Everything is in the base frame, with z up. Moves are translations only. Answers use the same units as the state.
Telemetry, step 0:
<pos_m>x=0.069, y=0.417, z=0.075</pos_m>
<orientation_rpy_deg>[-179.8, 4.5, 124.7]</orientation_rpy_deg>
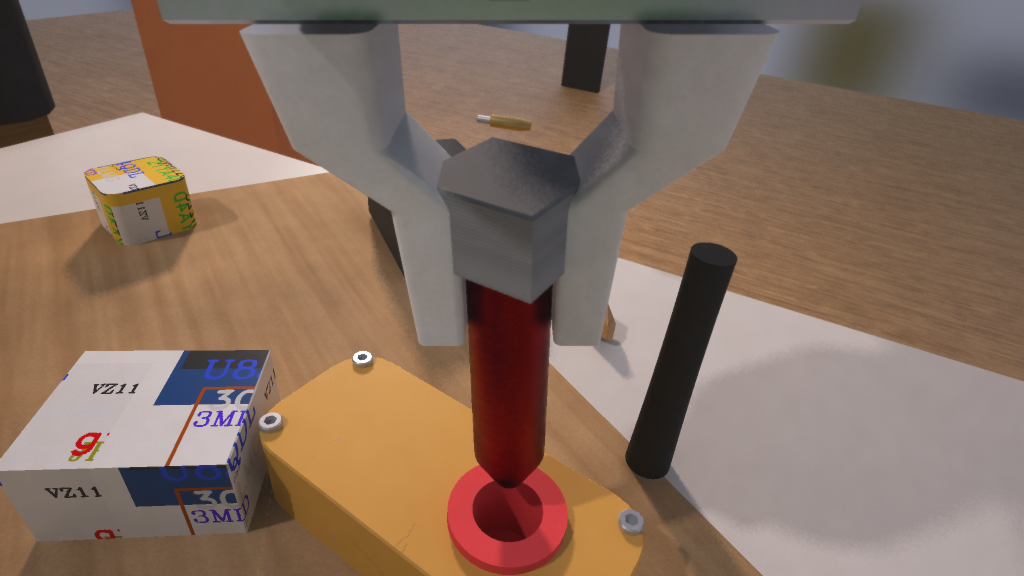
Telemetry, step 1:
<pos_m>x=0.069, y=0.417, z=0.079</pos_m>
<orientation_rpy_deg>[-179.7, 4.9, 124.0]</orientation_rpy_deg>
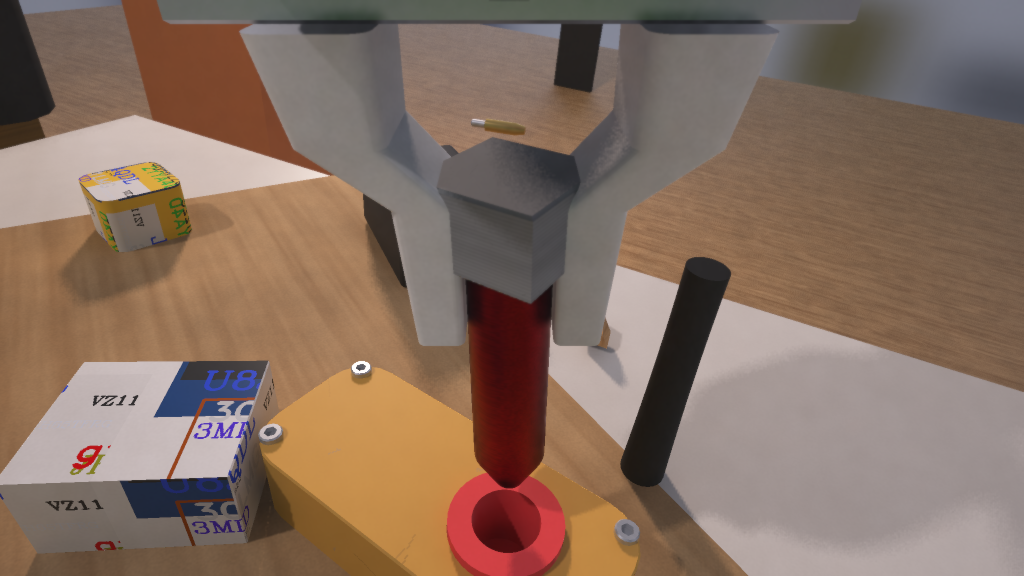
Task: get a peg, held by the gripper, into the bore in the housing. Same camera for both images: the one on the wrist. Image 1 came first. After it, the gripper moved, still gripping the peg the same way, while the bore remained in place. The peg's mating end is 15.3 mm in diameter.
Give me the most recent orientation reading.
[-179.7, 4.9, 124.0]

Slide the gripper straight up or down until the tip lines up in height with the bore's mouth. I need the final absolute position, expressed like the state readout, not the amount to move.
x=0.069, y=0.417, z=0.070

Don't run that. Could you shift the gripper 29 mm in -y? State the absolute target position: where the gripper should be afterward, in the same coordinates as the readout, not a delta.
x=0.069, y=0.388, z=0.079

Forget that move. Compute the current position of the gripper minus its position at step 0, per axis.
x=0.000, y=0.000, z=0.004
